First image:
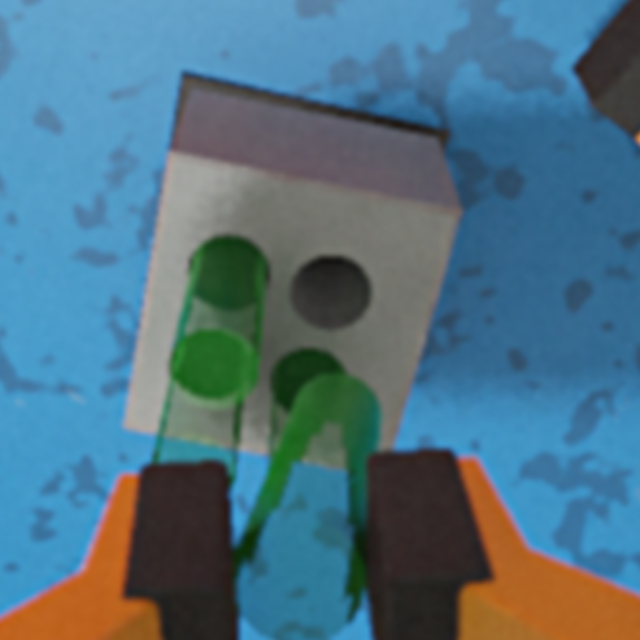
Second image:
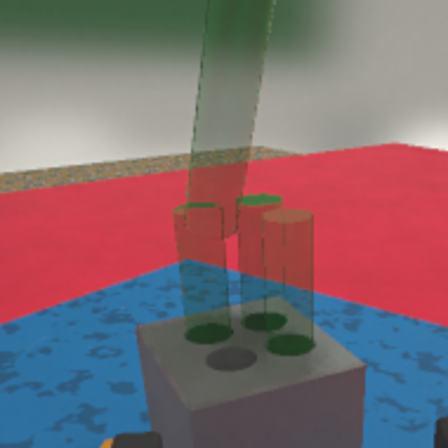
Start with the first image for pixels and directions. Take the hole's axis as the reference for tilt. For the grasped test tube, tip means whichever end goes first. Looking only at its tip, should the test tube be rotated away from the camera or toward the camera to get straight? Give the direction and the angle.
Toward the camera, 15.1°
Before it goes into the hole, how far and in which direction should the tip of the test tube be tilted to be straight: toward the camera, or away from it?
15.1° toward the camera
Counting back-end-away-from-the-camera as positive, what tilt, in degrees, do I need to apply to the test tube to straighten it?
15.1 degrees
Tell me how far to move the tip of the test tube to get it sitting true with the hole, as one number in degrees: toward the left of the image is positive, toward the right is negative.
4.0°
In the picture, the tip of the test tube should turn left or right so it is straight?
left
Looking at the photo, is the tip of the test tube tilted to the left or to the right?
To the right.
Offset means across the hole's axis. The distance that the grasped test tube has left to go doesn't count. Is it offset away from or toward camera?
Away
